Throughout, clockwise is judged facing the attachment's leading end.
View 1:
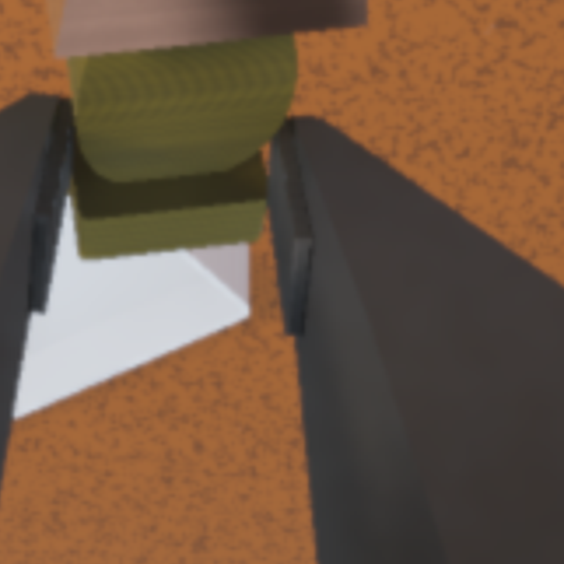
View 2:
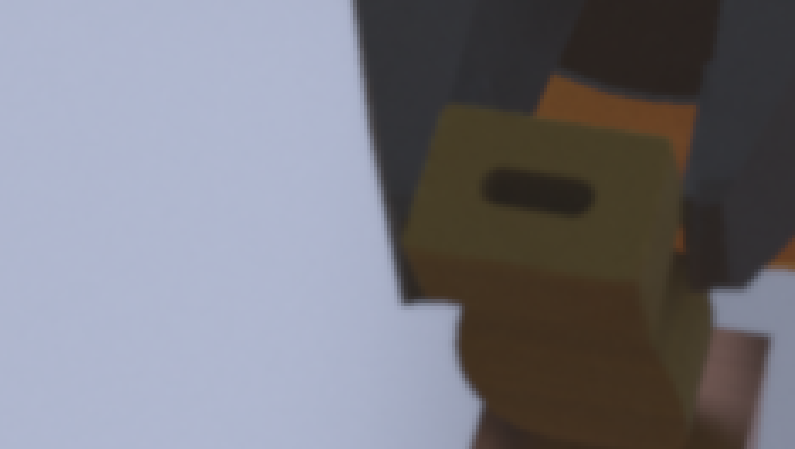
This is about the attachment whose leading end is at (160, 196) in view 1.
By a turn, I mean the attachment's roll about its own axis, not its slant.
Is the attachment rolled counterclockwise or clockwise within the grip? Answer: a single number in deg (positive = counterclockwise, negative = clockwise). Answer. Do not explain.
-13
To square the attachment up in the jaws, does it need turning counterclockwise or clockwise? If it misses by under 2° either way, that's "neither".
counterclockwise
